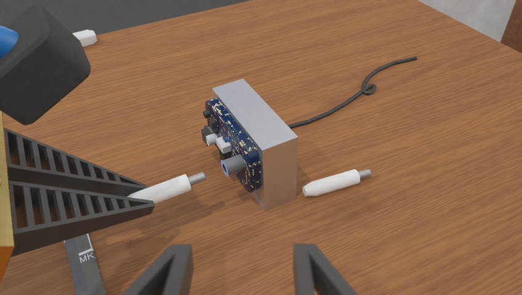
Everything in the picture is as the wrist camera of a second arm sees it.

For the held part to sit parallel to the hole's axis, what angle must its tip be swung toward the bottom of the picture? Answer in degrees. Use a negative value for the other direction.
0
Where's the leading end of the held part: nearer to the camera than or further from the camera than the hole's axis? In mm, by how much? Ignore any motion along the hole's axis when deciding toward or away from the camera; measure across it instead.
Hard to tell from this view: somewhere between 3.0 mm nearer and 8.0 mm further. I'd look again from closer, or from another side.
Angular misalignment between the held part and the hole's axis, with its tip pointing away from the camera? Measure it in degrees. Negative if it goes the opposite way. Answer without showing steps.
0
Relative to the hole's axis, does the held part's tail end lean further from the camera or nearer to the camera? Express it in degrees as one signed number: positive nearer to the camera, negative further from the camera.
0
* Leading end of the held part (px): (205, 175)
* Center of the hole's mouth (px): (224, 168)
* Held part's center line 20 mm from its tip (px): (173, 187)
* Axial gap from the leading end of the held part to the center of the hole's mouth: 13.1 mm
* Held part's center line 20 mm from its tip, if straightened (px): (173, 187)
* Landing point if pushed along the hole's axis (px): (224, 168)
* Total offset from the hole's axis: 0.2 mm
